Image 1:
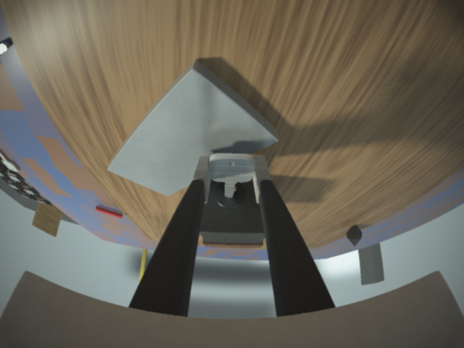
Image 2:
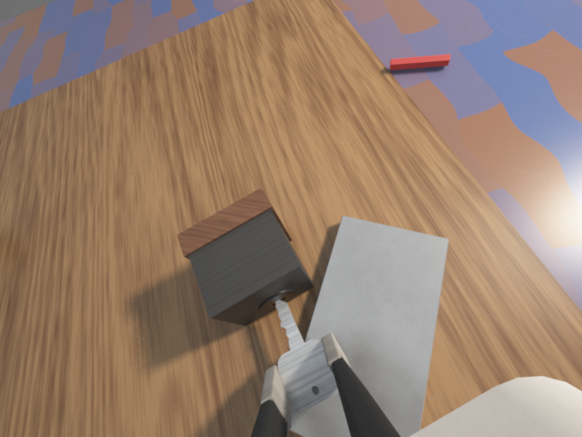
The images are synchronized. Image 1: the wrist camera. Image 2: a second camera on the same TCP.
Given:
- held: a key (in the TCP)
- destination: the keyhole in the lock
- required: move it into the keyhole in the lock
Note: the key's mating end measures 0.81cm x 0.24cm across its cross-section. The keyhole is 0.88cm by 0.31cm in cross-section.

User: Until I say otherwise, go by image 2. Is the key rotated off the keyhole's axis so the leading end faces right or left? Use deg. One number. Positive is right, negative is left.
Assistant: +2
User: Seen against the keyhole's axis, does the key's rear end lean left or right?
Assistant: left
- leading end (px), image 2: (278, 301)
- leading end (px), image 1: (229, 196)
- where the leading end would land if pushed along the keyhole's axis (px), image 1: (229, 196)
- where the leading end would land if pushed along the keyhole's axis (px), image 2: (277, 300)
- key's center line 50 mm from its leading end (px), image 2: (318, 396)
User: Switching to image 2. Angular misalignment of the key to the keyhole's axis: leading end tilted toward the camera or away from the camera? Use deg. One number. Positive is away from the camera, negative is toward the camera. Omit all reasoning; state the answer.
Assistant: 0
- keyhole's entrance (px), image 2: (278, 301)
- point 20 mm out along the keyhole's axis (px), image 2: (294, 334)
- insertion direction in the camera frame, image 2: [-0.45, -0.76, 0.47]
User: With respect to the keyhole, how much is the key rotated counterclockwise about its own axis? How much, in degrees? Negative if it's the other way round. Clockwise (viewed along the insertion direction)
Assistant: +2
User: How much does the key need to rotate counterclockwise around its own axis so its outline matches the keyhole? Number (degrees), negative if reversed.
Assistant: -2
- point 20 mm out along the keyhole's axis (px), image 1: (229, 181)
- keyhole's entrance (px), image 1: (230, 193)
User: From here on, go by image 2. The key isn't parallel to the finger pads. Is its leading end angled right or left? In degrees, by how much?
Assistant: right, 2 degrees
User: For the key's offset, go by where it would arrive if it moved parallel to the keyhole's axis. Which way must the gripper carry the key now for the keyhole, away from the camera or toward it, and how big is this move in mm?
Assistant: Away from the camera, 2.2 mm.
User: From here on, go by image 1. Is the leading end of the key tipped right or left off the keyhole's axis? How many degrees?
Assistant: left, 2 degrees
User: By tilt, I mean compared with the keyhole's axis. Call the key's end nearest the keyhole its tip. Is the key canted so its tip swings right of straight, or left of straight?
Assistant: Left
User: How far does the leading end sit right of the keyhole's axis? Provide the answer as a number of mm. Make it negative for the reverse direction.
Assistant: -0.2
